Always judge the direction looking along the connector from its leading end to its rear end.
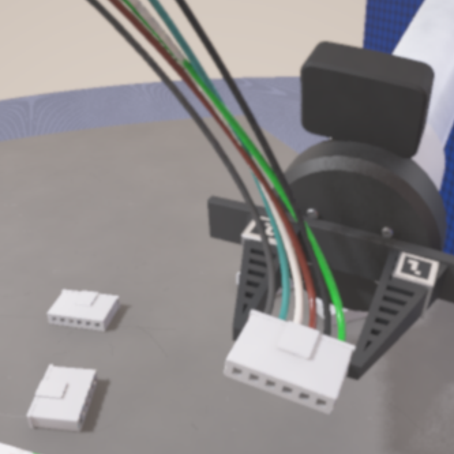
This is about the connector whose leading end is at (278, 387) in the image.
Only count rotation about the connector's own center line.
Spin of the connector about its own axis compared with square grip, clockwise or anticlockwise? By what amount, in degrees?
clockwise, 7 degrees

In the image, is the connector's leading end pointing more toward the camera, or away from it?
toward
